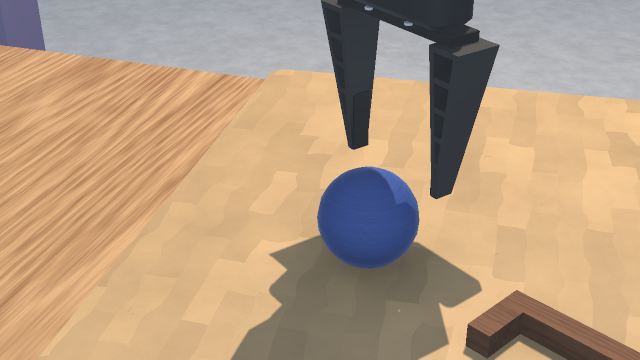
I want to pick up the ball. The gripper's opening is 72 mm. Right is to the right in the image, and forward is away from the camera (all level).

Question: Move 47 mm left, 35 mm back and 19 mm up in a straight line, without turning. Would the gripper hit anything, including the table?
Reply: No.
